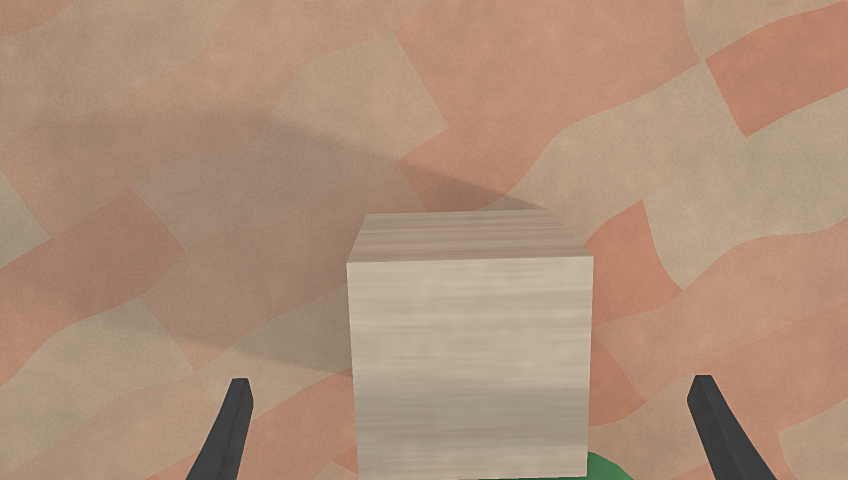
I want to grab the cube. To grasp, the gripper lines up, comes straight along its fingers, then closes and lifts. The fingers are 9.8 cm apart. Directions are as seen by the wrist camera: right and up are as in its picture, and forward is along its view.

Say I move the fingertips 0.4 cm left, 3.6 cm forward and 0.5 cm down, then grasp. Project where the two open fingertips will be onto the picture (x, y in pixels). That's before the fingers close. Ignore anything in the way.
[268, 377] and [623, 375]

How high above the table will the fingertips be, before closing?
0.9 cm

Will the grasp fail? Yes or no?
No
